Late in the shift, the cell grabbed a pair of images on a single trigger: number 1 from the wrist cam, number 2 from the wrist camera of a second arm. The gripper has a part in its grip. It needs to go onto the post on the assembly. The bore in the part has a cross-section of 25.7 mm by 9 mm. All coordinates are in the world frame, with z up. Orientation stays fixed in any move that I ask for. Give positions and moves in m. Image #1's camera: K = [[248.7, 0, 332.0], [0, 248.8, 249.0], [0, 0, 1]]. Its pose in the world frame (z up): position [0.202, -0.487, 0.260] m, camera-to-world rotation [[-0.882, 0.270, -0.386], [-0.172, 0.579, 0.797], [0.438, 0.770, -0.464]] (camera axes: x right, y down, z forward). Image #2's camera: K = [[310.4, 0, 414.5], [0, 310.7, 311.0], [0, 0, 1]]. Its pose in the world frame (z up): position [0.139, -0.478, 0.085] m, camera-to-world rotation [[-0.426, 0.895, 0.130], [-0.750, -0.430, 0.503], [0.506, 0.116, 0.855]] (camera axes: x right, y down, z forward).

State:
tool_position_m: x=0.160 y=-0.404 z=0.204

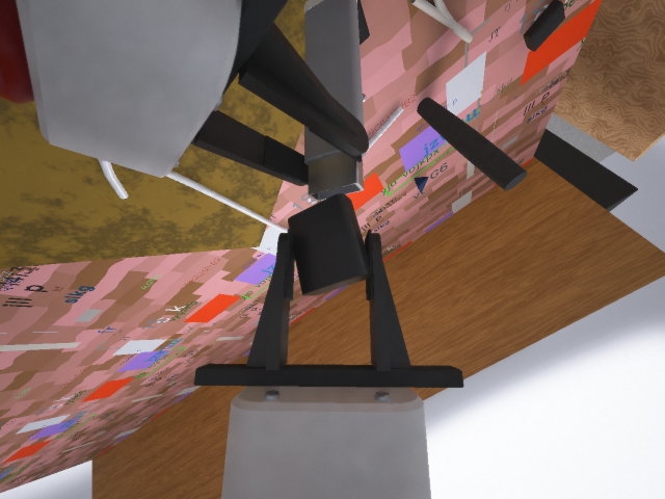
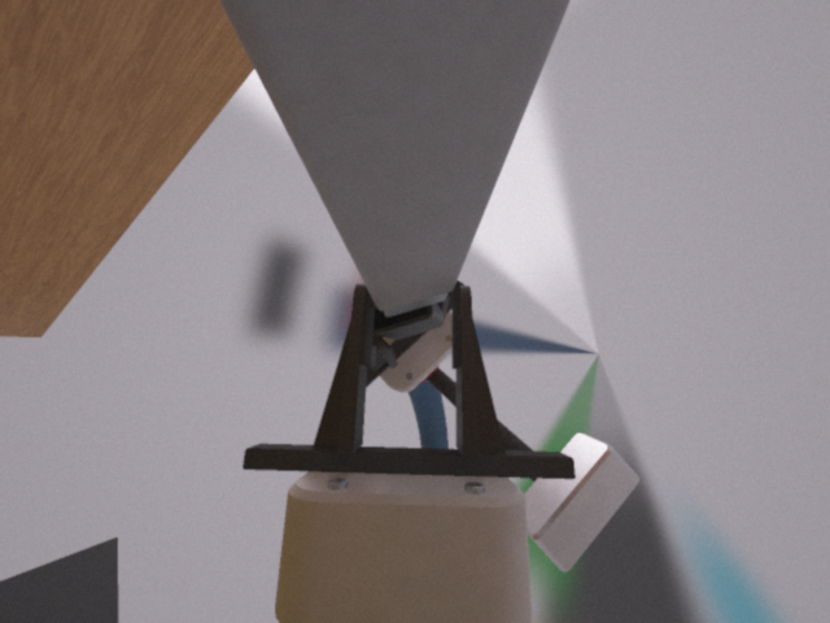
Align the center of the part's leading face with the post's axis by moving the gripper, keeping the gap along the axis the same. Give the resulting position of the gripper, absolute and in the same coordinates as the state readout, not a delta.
x=0.154 y=-0.407 z=0.208
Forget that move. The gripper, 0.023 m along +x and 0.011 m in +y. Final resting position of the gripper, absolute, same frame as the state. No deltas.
x=0.183 y=-0.393 z=0.204
